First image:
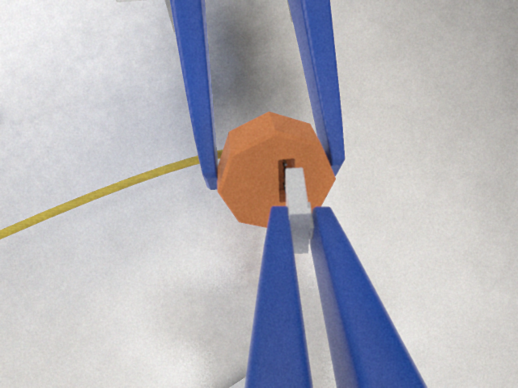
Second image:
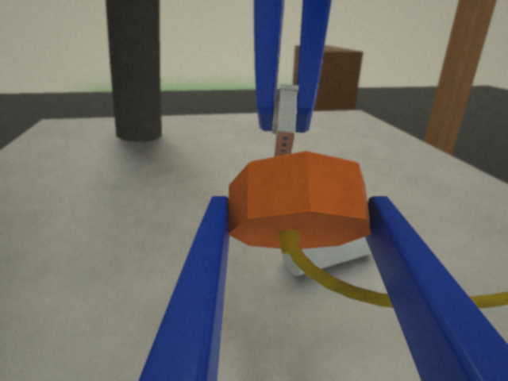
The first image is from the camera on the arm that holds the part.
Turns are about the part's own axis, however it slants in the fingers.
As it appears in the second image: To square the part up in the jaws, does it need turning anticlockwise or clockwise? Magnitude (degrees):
4.7° anticlockwise
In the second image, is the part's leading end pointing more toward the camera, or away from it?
toward
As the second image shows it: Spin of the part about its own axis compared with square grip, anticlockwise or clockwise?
clockwise
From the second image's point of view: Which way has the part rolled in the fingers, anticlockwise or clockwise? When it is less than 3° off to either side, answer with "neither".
clockwise
